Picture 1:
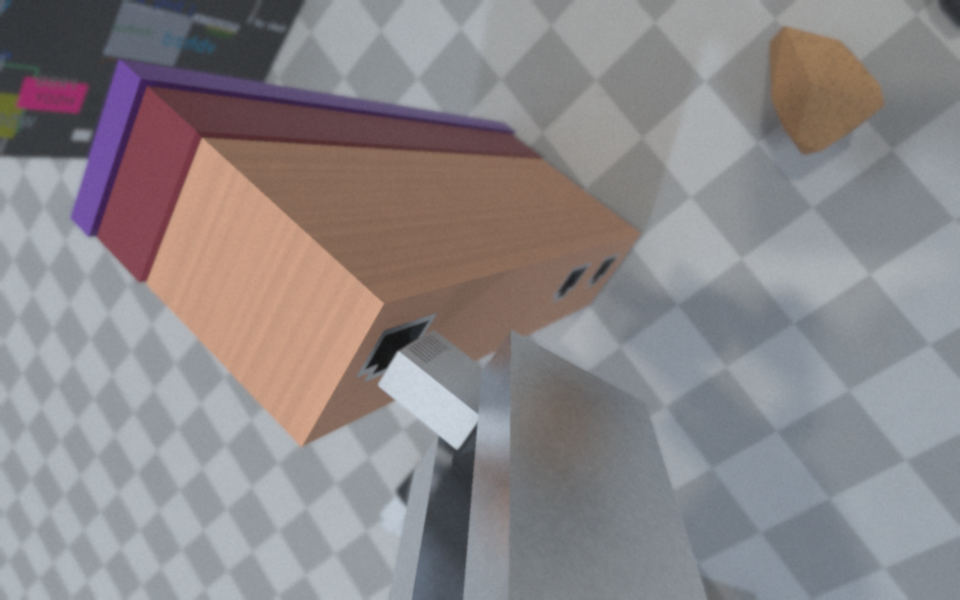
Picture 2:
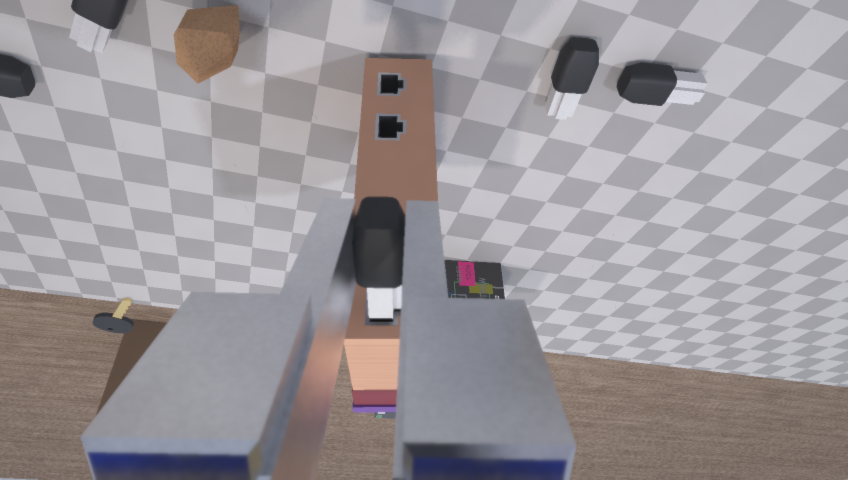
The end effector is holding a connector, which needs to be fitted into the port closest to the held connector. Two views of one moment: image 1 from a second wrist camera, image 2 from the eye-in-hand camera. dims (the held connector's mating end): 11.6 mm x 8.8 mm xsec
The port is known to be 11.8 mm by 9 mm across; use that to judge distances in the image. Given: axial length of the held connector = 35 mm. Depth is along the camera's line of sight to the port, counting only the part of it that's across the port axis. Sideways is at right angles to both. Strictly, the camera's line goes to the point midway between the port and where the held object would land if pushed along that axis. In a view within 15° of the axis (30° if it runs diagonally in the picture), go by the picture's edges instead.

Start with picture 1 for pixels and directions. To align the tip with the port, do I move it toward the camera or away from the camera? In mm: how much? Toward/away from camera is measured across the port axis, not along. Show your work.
Picture 1: tip at (406, 355), port at (398, 343)
Picture 2: tip at (382, 301), port at (382, 303)
Let g be the gap along the axis, d the offset away from picture 1's camera, and s the offset downward in picture 1
s ≈ 0.5 mm
In picture 1 it looks 2.1 mm out along the axis: 0.94 g + 0.33 d = 2.1
In picture 2 it looks 0.0 mm across the axis (right is positive): 0.61 d + 0.79 s = 0.0
Solving: g = 2.5 mm, d = -0.6 mm
=> away, 0.6 mm

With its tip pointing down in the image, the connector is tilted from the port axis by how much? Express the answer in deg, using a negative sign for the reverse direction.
+4

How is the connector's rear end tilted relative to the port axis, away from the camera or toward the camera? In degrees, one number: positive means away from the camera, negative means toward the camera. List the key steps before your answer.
Tip at (406, 355)
10 mm back along its center line: (458, 397)
If it were straight, that would be at (453, 400)
The difference has a component of 1.7 px away from the camera
At about 1.5 px/mm, that's 1.7 / 1.5 = 1.1 mm
Its rear end leans asin(1.1 / 10) = 6° that way, so its tip points toward the camera
=> +6

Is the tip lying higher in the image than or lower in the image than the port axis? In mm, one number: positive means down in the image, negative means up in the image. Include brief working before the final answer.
Tip at (406, 355), port at (398, 343)
Gap along the axis ≈ 2.4 mm
Pushed straight in, it lands at (395, 345)
Its miss has a component of 3.3 px down in the image
Scale that way ≈ 6.69 px/mm
Offset = 3.3 / 6.69 = 0.5 mm
=> +0.5

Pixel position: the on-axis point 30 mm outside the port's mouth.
(547, 482)

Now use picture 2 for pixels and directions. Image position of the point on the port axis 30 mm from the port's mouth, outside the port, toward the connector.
(378, 242)

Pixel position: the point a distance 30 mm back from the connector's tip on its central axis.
(379, 226)

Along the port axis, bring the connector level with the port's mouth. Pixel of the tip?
(382, 305)
